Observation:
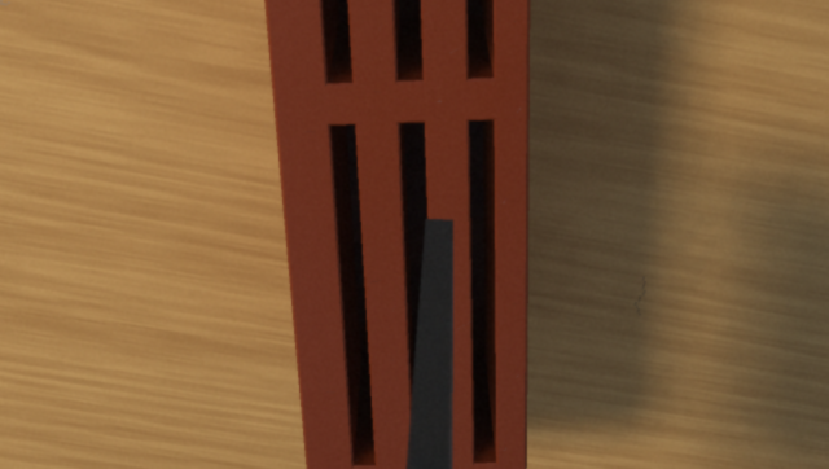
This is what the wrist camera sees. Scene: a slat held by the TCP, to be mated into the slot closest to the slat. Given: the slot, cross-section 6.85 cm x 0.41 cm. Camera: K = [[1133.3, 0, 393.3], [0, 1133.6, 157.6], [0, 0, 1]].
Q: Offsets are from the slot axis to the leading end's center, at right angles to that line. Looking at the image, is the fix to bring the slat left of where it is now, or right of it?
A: The fix is to bring it left.
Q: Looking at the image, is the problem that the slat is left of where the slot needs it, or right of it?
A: It's right of it.
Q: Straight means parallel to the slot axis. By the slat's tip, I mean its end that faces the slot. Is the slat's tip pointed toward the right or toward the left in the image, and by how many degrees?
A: Toward the right, 2°
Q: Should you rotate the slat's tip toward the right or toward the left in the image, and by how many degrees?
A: Toward the left, 2°
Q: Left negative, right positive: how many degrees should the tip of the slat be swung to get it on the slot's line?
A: -2°
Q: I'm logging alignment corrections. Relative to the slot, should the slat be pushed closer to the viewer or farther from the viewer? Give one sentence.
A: It should be pushed closer to the viewer.
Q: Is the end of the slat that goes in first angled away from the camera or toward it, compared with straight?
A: away
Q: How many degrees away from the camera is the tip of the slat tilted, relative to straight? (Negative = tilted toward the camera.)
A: 5°
